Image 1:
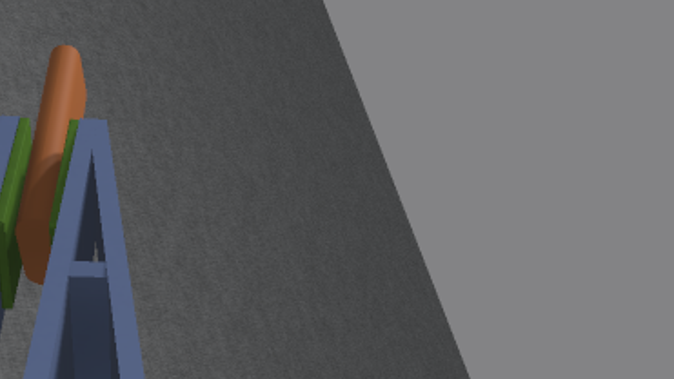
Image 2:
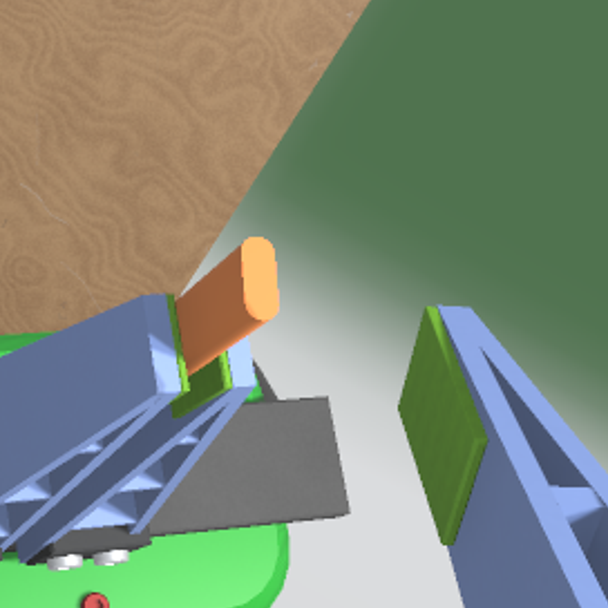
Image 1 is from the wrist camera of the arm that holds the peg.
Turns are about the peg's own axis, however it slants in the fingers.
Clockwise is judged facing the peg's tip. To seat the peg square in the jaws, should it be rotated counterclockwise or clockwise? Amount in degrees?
6 degrees counterclockwise

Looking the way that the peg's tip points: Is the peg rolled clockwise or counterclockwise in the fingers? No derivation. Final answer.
counterclockwise
